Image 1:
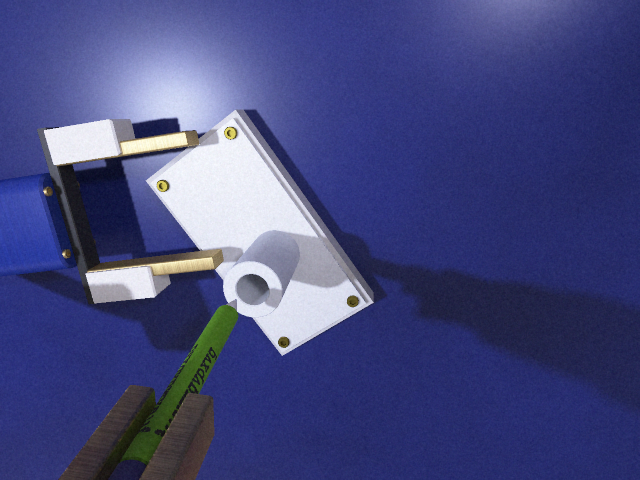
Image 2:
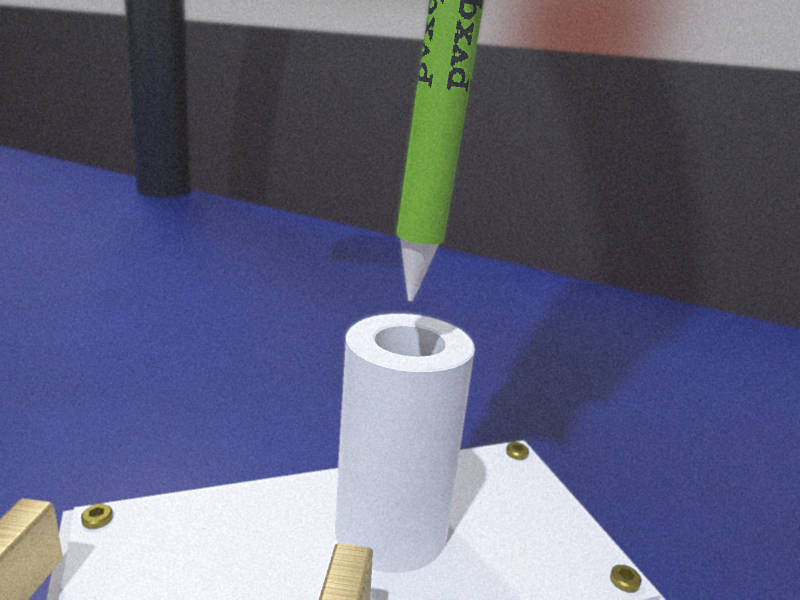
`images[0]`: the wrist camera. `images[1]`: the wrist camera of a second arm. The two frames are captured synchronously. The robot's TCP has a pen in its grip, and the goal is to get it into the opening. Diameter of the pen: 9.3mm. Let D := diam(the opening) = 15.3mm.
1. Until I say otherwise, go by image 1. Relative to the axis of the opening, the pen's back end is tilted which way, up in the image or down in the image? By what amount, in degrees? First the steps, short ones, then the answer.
Leading end at (235, 300)
50 mm back along its center line: (194, 371)
If it were straight, that would be at (190, 365)
The difference has a component of 6.4 px down in the image
At about 2.72 px/mm, that's 6.4 / 2.72 = 2.4 mm
Its back end leans asin(2.4 / 50) = 3° that way, so its leading end points up in the image
Answer: Down, 3°
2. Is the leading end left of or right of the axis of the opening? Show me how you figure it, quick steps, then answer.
Leading end at (235, 300), opening at (252, 290)
Gap along the axis ≈ 10.8 mm
Pushed straight in, it lands at (242, 290)
Its miss has a component of 9.6 px left
Scale that way ≈ 2.15 px/mm
Offset = 9.6 / 2.15 = 4.5 mm
Answer: Left
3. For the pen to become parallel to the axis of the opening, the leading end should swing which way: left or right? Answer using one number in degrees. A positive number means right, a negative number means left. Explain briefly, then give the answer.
Leading end at (235, 300)
50 mm back along its center line: (194, 371)
If it were straight, that would be at (190, 365)
The difference has a component of 2.8 px right
At about 2.99 px/mm, that's 2.8 / 2.99 = 0.9 mm
Its back end leans asin(0.9 / 50) = 1° that way, so its leading end points left
Answer: 1
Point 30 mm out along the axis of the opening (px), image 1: (232, 321)
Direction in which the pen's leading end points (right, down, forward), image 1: [0.10, -0.32, 0.94]
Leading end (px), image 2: (410, 300)
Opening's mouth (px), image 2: (410, 339)
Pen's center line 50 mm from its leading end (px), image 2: (451, 31)
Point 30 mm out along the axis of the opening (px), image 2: (424, 201)
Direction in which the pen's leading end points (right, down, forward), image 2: [-0.13, 0.92, 0.37]
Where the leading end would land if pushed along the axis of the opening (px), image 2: (405, 347)
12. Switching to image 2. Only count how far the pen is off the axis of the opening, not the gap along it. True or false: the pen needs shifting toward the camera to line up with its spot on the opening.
False
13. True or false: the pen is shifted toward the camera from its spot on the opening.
True
